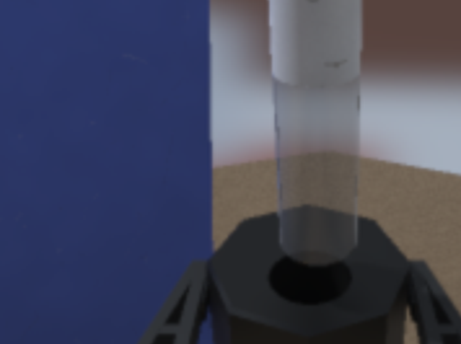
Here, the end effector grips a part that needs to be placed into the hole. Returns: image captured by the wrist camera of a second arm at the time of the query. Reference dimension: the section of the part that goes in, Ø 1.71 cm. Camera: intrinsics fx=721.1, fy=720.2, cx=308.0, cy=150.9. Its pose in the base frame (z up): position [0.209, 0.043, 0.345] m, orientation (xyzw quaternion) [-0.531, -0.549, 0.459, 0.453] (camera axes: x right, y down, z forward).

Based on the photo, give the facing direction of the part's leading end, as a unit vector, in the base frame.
[-0.33, 0.02, -0.94]

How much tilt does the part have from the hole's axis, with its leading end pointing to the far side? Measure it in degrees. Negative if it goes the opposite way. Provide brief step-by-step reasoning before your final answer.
If it were straight, the part would be seen about 53° from end-on
It's seen about 54° from end-on
Its tail end leans 54 - 53 = 1° to the far side, so its leading end points to the near side
So: -1

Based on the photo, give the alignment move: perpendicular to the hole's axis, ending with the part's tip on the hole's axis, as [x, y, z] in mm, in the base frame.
[-0.2, -1.9, 0.1]

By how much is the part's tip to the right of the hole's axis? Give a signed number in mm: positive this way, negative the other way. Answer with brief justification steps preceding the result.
Leading end at (318, 243), hole at (309, 276)
Gap along the axis ≈ 9.7 mm
Pushed straight in, it lands at (318, 277)
Its miss has a component of 8.4 px right
Scale that way ≈ 4.33 px/mm
Offset = 8.4 / 4.33 = 1.9 mm
So: +1.9

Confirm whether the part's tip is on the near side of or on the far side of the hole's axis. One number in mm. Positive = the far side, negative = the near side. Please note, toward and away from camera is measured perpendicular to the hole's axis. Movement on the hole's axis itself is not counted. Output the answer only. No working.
-0.3

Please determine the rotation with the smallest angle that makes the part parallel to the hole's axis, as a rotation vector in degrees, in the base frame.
[-1, 1, 0]
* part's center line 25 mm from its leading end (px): (317, 145)
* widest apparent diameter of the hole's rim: 83 px
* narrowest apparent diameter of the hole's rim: 54 px
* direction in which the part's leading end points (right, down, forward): [0.02, 0.87, 0.48]
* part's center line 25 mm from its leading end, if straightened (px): (319, 146)
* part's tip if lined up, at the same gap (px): (310, 243)
